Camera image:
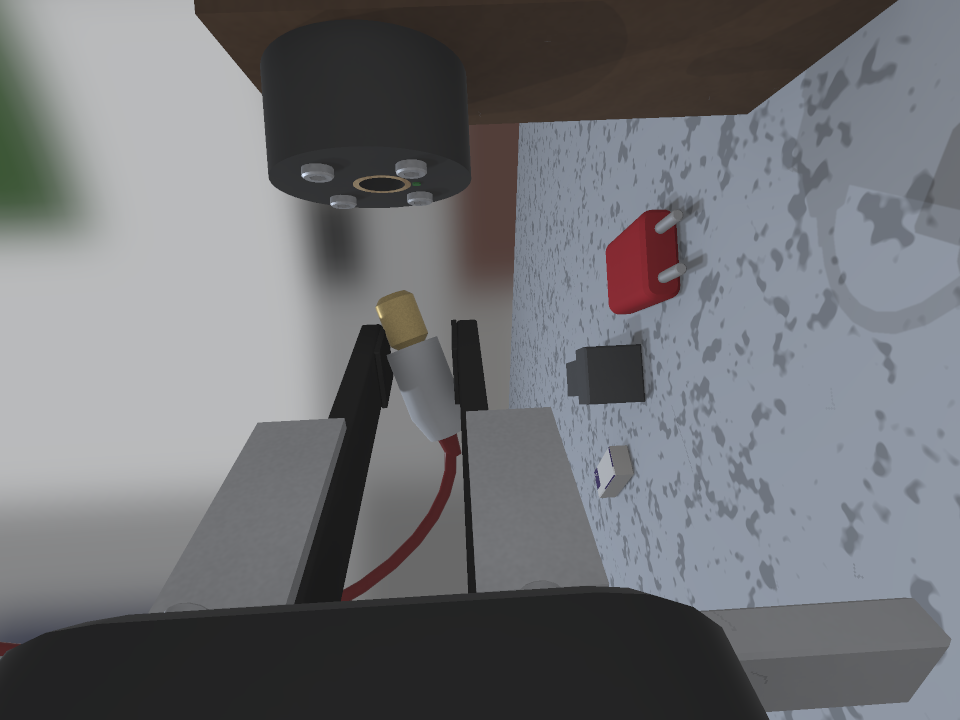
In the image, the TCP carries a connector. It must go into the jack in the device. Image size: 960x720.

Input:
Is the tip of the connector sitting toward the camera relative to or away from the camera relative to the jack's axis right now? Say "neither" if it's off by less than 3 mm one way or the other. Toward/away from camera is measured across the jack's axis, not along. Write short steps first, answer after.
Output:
Leading end at [392, 295], jack at [382, 184]
Gap along the axis ≈ 25.4 mm
Pushed straight in, it lands at [386, 195]
Its miss has a component of 10.5 px away from the camera
Scale that way ≈ 1.18 px/mm
Offset = 10.5 / 1.18 = 8.9 mm
Answer: Away
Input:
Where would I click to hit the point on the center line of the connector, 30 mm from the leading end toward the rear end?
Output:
[434, 402]
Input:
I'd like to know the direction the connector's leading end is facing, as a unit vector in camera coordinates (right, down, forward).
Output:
[-0.36, -0.93, -0.07]
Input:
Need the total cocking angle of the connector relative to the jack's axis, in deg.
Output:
18°
